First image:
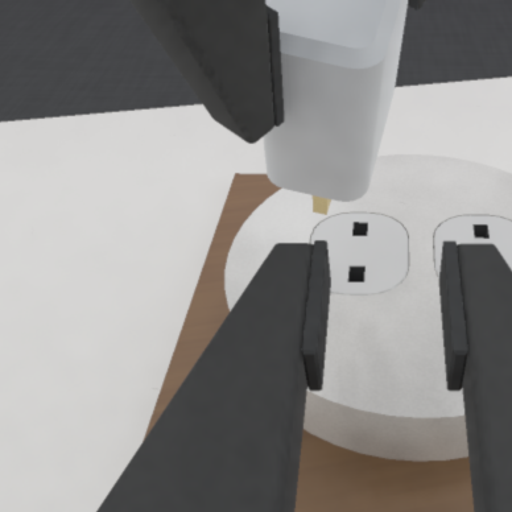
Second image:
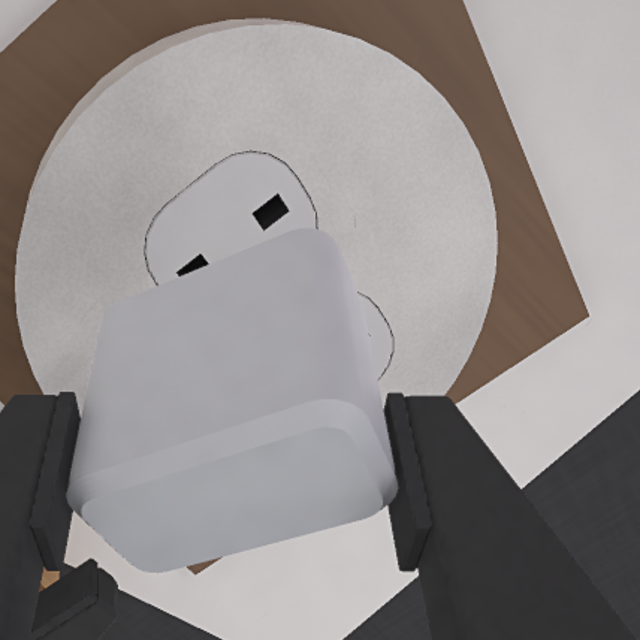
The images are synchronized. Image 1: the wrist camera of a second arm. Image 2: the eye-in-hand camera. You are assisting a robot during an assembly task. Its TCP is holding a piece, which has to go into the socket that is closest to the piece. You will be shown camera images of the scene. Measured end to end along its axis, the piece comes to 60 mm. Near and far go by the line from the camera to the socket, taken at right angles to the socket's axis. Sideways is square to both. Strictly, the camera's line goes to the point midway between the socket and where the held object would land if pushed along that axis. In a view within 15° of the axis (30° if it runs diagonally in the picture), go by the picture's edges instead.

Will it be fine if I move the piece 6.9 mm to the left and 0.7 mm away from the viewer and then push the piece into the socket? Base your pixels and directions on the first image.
Not yet. That move goes the wrong way. Tilt the piece's rear end 4.5° to the left and 16.7° away from the viewer, pivoting on its leading end. Turn it 8.8° anticlockwise, as seen from its rear end. Shift the piece 6.9 mm to the right and 0.7 mm away from the viewer. Then push it straight in.

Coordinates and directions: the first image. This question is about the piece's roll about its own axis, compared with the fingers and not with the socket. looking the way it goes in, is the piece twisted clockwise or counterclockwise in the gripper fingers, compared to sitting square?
counterclockwise

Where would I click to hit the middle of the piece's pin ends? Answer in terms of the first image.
(331, 175)

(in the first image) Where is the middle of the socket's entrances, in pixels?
(358, 250)

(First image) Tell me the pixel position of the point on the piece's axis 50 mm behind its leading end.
(338, 19)

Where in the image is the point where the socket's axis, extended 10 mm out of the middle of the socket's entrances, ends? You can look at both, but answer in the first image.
(357, 225)

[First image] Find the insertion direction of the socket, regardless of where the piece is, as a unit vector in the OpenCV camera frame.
[-0.01, 0.69, 0.72]

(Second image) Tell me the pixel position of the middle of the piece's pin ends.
(231, 264)

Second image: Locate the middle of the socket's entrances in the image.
(232, 242)

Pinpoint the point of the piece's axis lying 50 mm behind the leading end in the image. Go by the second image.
(231, 454)

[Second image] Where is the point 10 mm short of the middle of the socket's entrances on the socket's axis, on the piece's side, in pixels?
(239, 256)

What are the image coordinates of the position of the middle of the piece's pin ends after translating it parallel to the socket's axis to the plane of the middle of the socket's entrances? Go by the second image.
(210, 222)

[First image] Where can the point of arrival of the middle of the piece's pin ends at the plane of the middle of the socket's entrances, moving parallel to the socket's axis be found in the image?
(336, 253)

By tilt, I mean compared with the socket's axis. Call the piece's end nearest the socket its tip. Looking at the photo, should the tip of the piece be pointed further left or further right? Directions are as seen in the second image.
It should be pointed further left.

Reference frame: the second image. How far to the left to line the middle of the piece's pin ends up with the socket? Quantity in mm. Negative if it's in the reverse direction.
-2.3

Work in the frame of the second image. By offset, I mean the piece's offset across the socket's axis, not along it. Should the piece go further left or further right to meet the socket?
right
